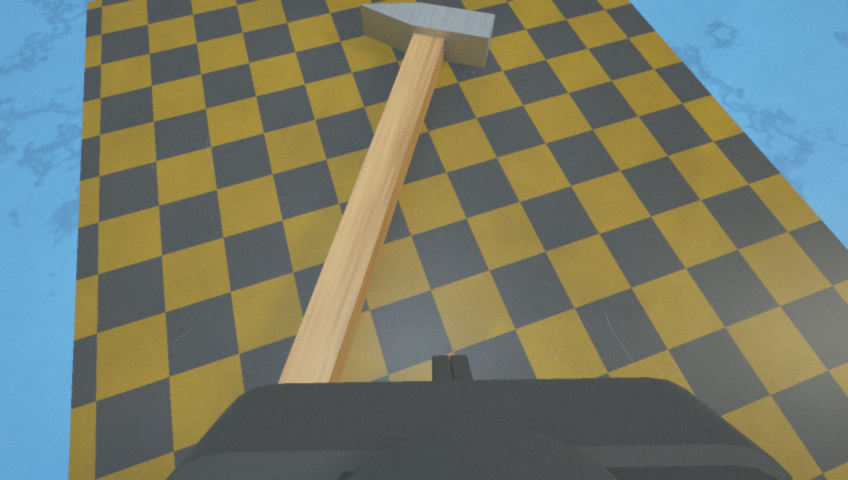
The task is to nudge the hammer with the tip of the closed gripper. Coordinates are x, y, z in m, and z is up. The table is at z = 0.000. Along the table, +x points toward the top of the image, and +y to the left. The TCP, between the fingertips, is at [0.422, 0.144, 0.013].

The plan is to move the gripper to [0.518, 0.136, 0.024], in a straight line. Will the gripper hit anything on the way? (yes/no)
no
